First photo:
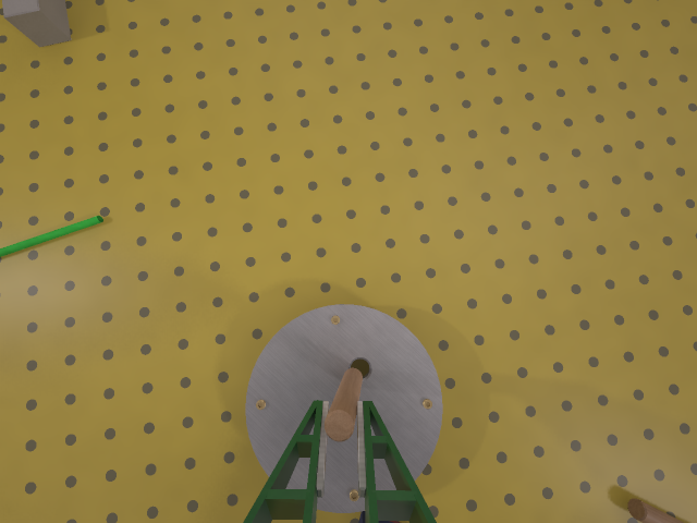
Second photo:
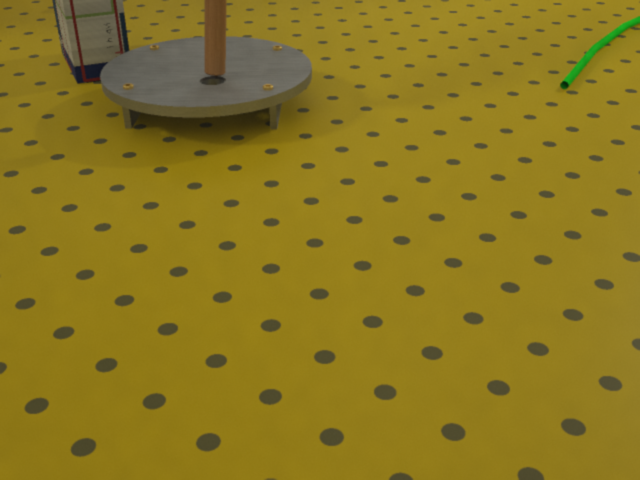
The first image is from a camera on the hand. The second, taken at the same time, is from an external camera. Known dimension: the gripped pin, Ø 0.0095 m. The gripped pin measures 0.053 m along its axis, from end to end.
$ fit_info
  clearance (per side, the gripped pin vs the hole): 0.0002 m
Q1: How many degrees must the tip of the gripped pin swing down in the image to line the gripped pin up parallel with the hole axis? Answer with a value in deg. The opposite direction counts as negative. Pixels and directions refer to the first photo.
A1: 1
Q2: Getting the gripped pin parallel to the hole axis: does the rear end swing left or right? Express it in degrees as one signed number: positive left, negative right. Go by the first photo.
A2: -7
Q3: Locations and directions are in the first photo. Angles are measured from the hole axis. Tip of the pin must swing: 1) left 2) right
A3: 1
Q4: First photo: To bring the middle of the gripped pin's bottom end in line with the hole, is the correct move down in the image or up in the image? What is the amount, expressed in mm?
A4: up, 3.5 mm
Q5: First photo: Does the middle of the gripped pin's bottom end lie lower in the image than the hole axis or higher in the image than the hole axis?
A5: lower
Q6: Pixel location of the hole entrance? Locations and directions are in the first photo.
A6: x=360, y=369
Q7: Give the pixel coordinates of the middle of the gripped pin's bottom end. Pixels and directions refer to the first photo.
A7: x=353, y=377
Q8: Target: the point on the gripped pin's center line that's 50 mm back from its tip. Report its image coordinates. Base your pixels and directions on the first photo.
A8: x=340, y=422
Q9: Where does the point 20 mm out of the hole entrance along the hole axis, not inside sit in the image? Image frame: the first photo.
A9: x=362, y=380
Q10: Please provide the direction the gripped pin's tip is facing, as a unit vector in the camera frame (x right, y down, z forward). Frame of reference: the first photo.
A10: [0.10, 0.11, 0.99]
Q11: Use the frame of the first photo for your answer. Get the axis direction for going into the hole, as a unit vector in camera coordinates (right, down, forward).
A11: [-0.01, 0.13, 0.99]
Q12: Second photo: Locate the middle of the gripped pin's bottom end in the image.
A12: x=214, y=73
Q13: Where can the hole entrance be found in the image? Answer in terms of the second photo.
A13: x=212, y=80
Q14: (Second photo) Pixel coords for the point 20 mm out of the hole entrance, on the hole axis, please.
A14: x=209, y=36
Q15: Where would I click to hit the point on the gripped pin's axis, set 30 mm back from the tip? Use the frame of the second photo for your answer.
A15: x=215, y=5
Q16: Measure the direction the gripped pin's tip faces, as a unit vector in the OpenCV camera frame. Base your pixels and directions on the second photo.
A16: [-0.07, 0.89, 0.45]
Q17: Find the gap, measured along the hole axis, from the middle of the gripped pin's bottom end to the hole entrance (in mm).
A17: 1.6 mm
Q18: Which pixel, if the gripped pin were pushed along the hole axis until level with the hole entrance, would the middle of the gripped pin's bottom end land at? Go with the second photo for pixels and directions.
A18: x=215, y=76
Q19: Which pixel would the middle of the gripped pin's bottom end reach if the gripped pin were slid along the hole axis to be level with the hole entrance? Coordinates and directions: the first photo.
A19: x=353, y=376
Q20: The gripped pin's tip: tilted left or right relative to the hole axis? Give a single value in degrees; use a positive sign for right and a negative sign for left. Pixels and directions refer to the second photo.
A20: -5
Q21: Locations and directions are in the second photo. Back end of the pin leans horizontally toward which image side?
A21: Right
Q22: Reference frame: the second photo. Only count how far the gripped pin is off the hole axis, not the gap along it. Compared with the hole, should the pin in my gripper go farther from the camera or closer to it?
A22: It should go closer to the camera.
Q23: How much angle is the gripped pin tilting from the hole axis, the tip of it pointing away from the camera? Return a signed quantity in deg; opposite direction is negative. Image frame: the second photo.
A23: -4
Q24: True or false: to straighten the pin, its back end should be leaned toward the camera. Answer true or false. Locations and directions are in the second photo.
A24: true
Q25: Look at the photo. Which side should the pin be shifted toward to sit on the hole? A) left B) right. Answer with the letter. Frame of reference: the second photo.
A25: A
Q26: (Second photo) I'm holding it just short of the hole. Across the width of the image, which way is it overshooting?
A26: To the right.
